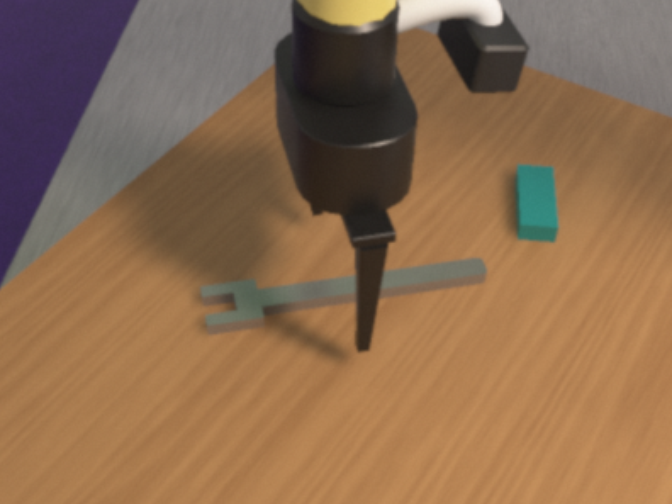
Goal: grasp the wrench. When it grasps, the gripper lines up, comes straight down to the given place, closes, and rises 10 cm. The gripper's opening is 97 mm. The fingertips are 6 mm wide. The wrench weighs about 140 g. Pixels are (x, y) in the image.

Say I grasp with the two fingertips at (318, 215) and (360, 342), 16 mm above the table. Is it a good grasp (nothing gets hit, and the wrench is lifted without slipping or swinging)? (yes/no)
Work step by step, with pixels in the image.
Way in: clear.
Between the pads: nothing. They close 8 mm short of it.
Answer: no
